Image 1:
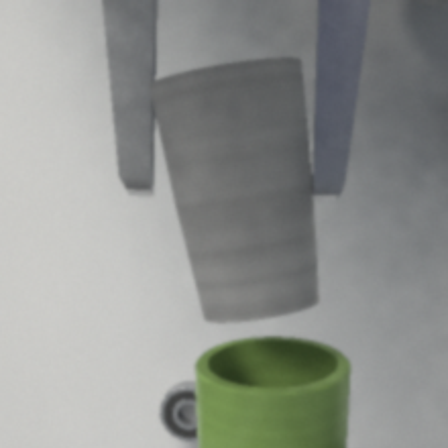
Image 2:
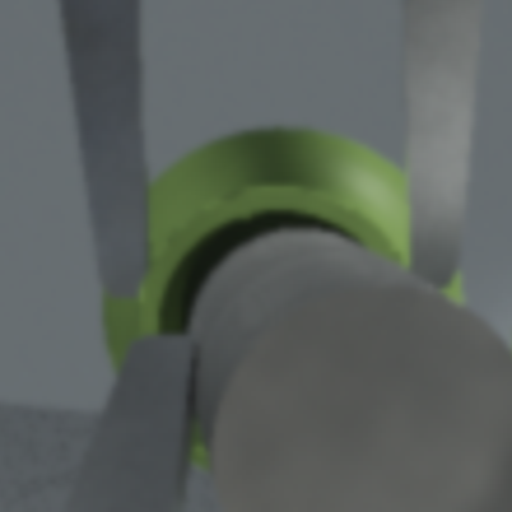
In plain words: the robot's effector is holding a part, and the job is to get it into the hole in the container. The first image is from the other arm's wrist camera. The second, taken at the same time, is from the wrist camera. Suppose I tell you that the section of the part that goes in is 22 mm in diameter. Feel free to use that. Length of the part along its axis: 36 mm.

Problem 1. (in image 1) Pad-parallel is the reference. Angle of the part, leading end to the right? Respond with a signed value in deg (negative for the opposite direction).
10
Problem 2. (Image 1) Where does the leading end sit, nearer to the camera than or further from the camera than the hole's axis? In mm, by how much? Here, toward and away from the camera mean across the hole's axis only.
Further, 0.1 mm
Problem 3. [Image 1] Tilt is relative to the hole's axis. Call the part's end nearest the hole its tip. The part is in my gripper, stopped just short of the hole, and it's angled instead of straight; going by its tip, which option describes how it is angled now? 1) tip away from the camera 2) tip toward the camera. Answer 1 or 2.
2
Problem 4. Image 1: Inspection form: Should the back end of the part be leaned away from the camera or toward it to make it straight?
The back end should be leaned 9° toward the camera.
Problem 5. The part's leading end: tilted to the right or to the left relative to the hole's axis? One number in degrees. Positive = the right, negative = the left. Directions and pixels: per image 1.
9
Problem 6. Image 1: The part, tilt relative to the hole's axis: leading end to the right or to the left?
Right
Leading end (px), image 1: (261, 310)
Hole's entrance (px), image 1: (272, 362)
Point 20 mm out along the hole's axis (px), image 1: (272, 243)
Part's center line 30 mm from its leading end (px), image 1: (231, 114)
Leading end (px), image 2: (298, 338)
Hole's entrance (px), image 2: (278, 331)
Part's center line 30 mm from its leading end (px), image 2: (362, 428)
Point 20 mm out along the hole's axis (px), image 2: (276, 346)
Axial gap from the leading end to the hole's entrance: 9.1 mm
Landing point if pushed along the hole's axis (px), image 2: (298, 332)
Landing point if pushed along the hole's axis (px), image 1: (262, 362)
